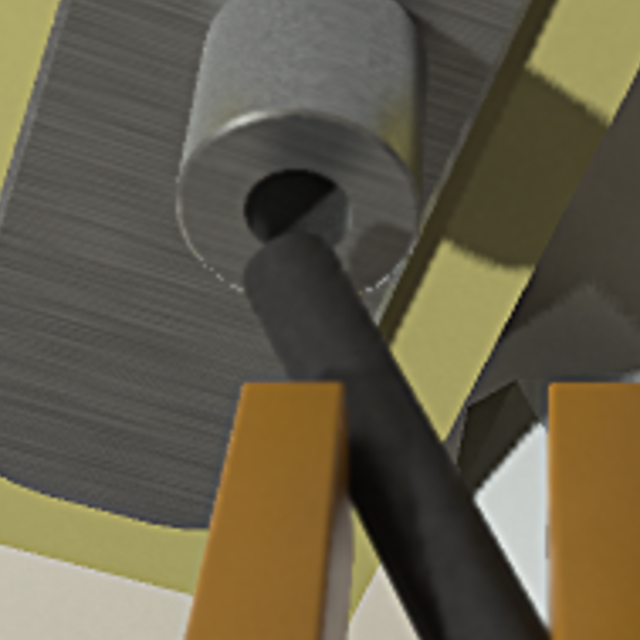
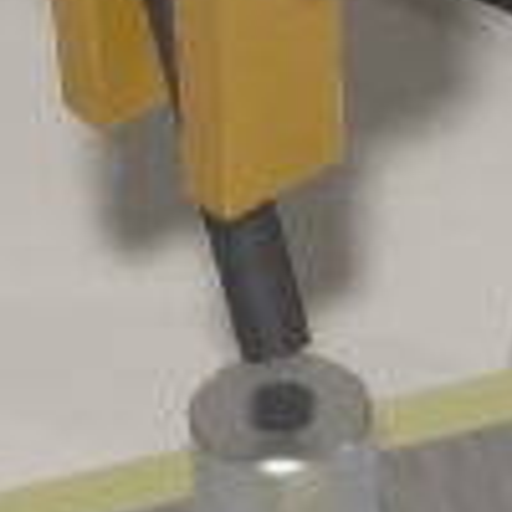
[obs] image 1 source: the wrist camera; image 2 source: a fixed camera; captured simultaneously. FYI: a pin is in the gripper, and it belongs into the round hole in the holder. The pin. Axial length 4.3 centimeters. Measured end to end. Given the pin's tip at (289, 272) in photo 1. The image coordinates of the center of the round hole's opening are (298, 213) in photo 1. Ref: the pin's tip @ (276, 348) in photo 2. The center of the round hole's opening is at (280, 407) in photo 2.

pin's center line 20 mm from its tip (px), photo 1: (383, 447)
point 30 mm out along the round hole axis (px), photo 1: (266, 481)
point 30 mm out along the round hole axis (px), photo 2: (269, 169)
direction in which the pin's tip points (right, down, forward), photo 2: [0.25, 0.96, 0.15]
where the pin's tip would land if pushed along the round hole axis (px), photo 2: (279, 408)
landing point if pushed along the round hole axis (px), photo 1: (297, 210)

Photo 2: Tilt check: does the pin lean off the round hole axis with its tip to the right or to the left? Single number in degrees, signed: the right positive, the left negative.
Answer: 12

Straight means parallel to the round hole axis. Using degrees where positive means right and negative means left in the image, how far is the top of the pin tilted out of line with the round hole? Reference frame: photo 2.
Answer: -12°

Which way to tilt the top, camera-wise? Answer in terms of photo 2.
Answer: Toward the camera.

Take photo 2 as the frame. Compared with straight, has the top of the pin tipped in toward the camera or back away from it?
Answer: It has tipped 20 degrees back away from the camera.

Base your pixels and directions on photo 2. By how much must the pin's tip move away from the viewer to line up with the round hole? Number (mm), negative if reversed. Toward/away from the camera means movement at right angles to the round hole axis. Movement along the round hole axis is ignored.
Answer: 0
